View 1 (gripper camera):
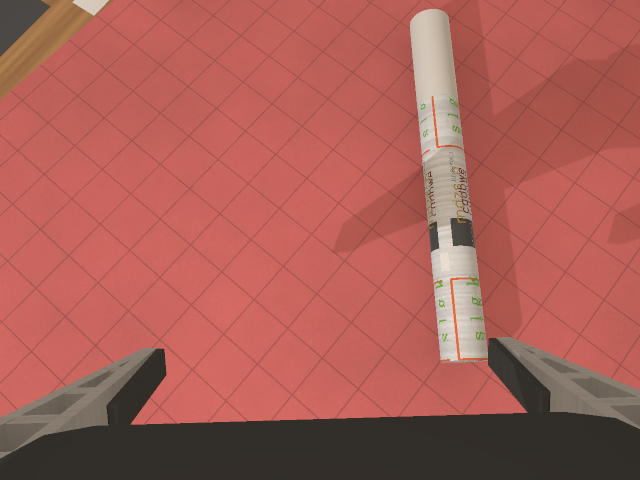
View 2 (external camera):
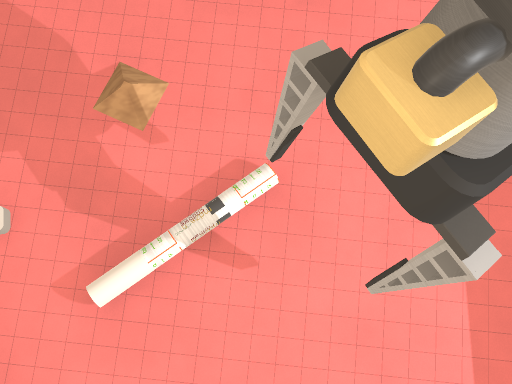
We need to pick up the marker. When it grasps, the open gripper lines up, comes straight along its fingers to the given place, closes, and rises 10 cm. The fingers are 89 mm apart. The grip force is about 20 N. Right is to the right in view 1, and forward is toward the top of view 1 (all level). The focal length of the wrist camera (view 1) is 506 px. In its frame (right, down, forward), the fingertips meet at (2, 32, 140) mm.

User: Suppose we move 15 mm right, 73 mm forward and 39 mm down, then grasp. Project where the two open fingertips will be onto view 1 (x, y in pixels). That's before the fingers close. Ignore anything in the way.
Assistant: (250, 174) and (478, 167)

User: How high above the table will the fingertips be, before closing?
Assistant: 6 mm

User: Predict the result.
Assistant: It's held firmly, and lifts cleanly.
